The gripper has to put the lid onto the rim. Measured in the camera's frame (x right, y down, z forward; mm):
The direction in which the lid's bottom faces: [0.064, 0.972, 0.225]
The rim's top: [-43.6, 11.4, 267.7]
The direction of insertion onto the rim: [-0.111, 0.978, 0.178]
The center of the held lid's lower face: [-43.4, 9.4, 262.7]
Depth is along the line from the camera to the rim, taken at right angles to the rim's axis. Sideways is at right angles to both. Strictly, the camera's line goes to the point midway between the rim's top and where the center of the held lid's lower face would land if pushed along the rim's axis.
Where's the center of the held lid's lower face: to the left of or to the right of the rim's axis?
Left
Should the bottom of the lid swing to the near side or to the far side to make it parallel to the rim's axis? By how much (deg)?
1° to the near side
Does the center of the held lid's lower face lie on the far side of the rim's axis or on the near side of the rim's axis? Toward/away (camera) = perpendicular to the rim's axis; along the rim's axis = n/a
Near side
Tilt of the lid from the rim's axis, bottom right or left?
Right
